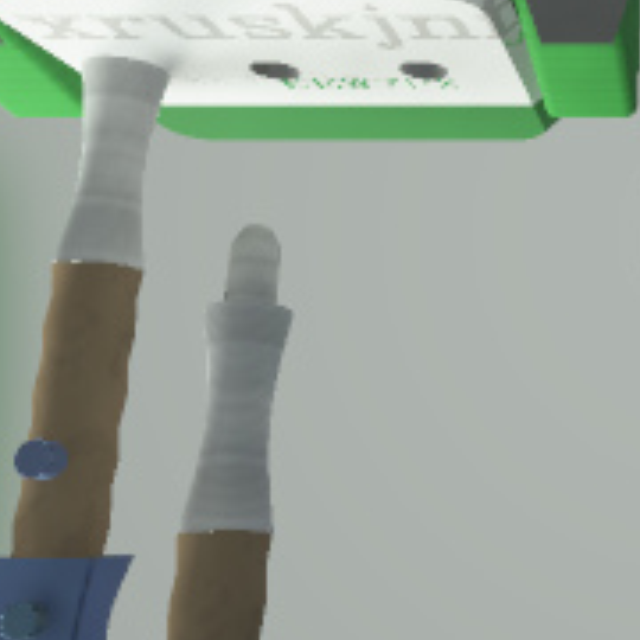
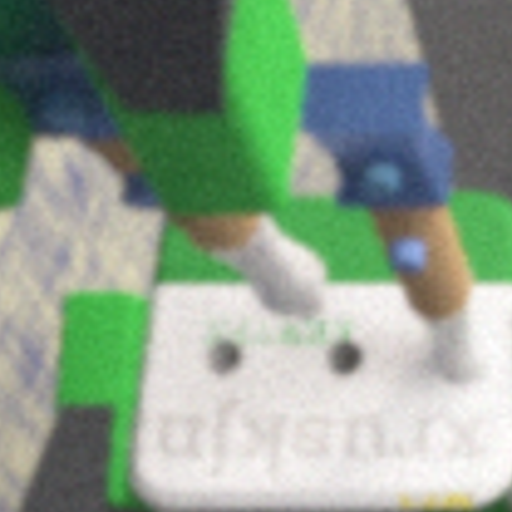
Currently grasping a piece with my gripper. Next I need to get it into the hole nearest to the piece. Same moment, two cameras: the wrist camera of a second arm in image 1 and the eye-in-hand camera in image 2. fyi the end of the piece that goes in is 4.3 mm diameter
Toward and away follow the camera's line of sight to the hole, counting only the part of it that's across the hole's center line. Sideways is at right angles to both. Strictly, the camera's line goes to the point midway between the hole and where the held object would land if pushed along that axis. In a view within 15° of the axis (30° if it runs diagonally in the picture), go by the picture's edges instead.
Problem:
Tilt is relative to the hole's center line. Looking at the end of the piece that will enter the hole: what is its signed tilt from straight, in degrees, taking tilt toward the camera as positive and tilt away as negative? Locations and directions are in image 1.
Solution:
-7.1°

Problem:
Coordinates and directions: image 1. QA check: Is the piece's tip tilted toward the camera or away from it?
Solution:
The tip is tilted 7.1° away from the camera.
